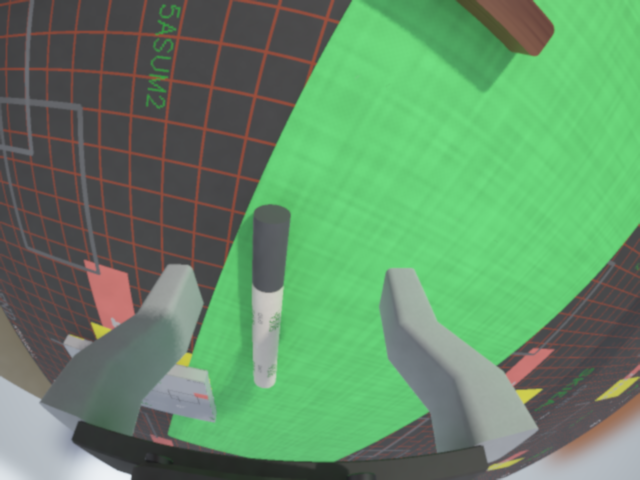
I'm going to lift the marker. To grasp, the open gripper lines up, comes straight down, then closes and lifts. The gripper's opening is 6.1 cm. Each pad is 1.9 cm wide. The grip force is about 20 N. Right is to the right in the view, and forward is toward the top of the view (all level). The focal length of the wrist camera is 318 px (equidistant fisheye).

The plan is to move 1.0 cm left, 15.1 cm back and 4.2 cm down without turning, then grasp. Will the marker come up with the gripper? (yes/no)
no

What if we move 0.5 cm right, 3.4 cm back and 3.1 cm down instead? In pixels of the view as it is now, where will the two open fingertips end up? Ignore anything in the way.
(244, 293) and (374, 295)

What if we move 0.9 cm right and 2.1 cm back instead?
(235, 328) and (398, 329)

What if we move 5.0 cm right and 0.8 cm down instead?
(347, 273) and (504, 271)

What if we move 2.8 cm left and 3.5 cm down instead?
(165, 229) and (301, 230)
